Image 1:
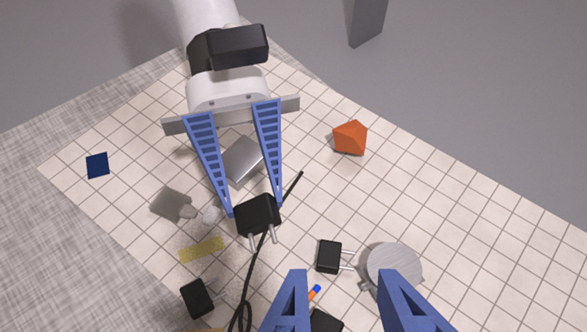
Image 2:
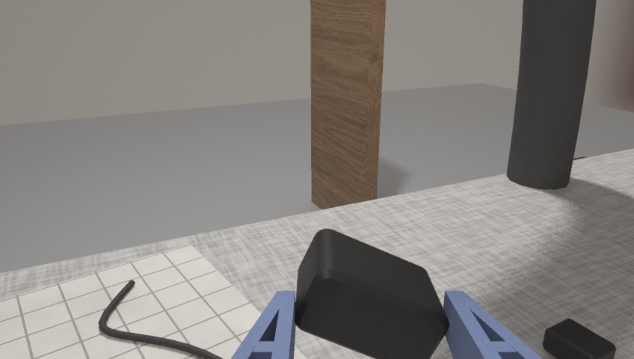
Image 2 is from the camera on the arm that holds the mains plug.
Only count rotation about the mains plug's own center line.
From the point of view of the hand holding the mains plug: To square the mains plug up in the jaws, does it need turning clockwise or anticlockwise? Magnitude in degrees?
Anticlockwise, 24°
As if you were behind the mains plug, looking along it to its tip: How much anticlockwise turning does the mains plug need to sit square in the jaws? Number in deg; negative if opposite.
24
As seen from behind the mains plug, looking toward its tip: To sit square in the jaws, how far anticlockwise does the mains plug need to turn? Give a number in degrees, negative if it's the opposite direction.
24
